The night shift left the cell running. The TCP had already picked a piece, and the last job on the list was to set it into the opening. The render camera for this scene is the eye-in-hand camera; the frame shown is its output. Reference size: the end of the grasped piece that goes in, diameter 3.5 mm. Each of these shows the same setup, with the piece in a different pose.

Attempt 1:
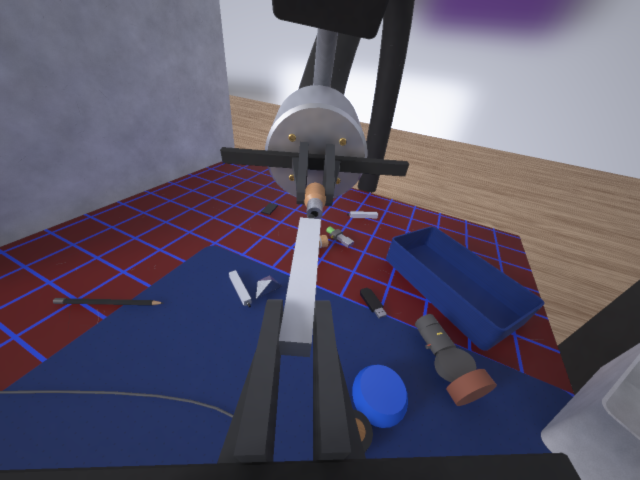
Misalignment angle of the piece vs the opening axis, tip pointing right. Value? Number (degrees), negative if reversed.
+3

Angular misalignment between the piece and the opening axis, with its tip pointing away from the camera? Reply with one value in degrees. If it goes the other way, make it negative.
0

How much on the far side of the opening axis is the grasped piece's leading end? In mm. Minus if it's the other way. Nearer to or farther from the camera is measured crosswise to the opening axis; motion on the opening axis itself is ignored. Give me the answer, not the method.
-0.5
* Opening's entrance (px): (314,214)
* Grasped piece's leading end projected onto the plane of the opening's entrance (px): (311,213)

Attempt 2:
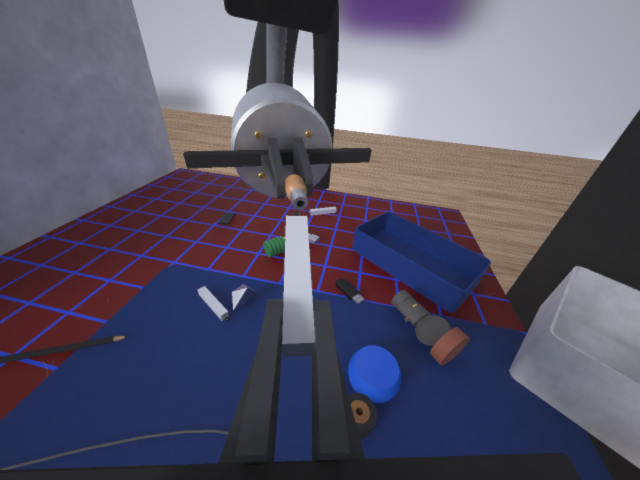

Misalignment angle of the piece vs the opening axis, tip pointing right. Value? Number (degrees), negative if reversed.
+9

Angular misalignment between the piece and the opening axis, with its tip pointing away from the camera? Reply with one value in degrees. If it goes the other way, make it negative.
-1

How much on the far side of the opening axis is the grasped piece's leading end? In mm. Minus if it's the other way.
-0.8
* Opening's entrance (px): (300,203)
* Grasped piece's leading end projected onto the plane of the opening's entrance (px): (293,204)

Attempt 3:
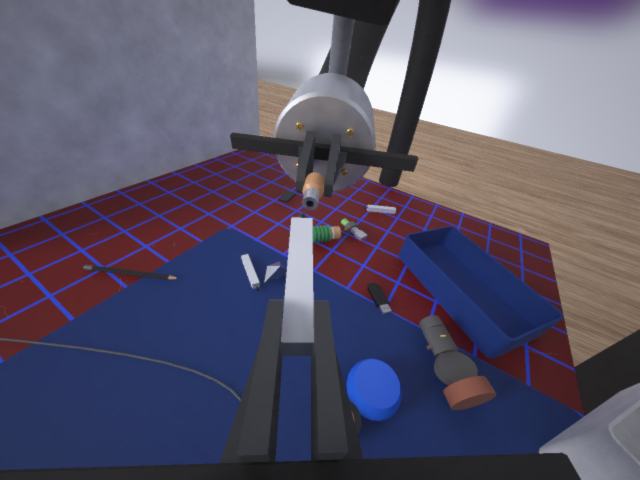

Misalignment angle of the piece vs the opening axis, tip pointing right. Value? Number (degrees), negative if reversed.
-8

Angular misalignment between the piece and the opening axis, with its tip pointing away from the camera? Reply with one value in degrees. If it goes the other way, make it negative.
+4

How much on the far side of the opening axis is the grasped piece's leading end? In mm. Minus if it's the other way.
+2.5
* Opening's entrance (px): (309,203)
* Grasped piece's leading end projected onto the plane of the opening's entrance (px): (304,206)

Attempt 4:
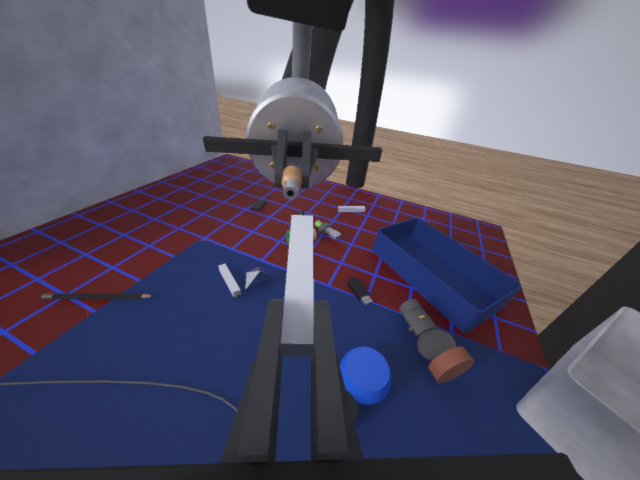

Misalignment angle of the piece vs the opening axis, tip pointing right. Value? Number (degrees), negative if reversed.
0

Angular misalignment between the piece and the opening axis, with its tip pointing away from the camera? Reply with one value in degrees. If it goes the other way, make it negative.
-2

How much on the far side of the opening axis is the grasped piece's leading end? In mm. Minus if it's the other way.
-1.3
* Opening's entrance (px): (290,193)
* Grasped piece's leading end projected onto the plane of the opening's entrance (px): (303,192)

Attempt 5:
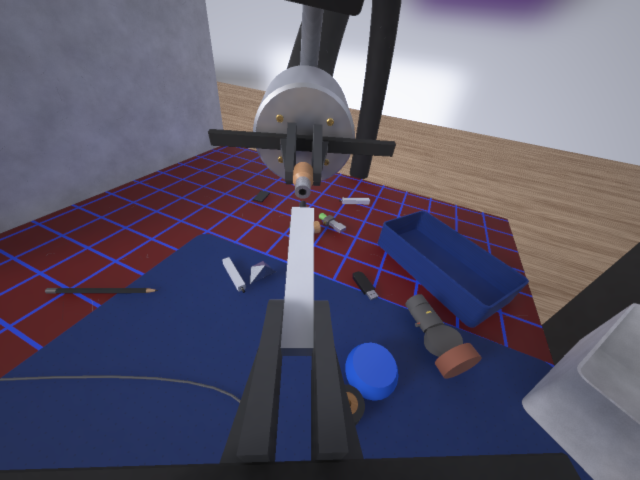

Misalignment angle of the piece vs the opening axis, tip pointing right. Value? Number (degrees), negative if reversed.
0

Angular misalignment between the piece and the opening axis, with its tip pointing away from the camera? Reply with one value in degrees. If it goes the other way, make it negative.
-7

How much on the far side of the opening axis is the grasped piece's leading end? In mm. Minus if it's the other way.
-3.2
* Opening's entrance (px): (302,192)
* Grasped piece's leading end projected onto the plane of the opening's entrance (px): (303,186)

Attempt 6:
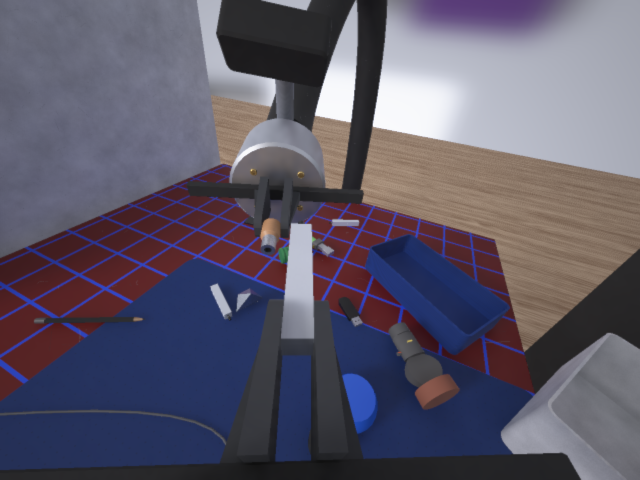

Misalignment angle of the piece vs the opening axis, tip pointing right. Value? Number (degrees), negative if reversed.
0

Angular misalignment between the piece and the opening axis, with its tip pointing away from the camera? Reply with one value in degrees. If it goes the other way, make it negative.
+5

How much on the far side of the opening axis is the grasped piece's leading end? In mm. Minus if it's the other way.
-22.9
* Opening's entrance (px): (267,249)
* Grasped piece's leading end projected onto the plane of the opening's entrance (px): (301,222)

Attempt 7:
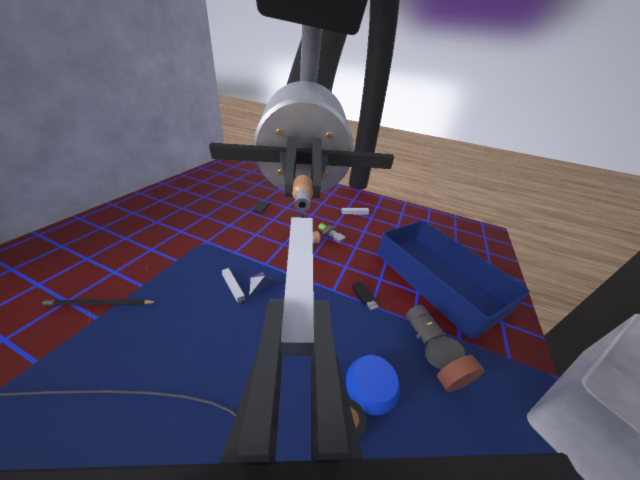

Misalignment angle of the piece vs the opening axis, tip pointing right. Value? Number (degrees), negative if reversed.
0

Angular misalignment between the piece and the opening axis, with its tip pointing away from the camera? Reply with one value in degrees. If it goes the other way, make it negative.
0

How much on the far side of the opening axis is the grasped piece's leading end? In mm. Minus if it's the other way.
0.0
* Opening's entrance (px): (302,204)
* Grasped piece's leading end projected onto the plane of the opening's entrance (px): (302,204)

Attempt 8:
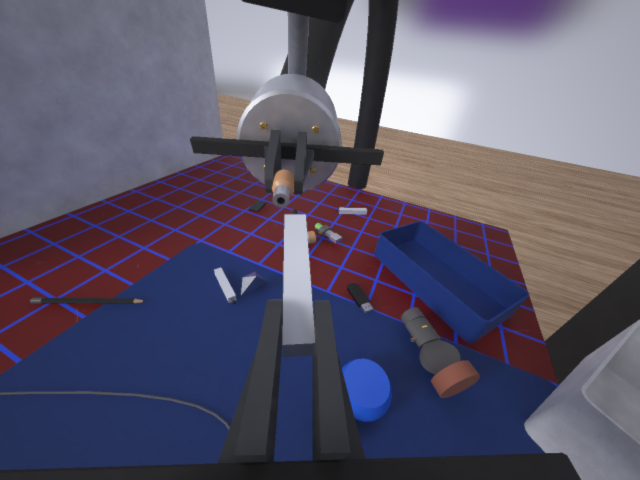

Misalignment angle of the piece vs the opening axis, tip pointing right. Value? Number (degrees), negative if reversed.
-5

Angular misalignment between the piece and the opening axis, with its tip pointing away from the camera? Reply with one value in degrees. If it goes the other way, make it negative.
-2

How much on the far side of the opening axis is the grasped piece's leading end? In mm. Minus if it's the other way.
+1.8
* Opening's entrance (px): (280,200)
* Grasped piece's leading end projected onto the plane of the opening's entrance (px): (295,205)
